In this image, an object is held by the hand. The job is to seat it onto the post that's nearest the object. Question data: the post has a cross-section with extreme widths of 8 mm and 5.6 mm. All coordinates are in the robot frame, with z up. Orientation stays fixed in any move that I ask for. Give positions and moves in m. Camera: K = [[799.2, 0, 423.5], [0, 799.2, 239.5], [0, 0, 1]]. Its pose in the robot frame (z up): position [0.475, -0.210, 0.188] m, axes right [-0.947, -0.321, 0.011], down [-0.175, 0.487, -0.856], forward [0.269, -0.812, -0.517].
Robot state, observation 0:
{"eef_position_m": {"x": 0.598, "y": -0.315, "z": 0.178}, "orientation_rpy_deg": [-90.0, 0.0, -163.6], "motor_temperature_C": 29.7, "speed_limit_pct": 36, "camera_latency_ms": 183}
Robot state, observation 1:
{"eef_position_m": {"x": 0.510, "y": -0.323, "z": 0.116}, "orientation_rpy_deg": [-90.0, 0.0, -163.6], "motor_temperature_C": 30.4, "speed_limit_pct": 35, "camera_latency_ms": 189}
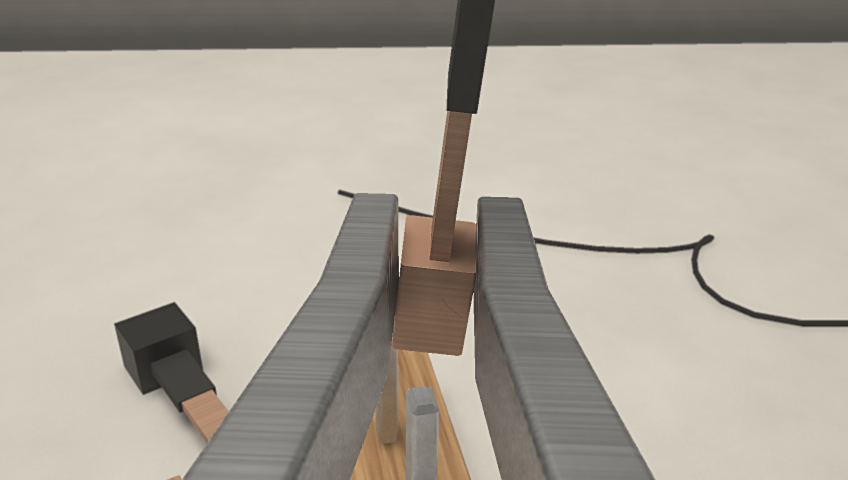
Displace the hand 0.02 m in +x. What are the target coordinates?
{"x": 0.530, "y": -0.323, "z": 0.116}
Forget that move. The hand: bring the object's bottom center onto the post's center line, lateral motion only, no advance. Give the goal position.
{"x": 0.512, "y": -0.327, "z": 0.116}
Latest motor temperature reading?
30.4 C
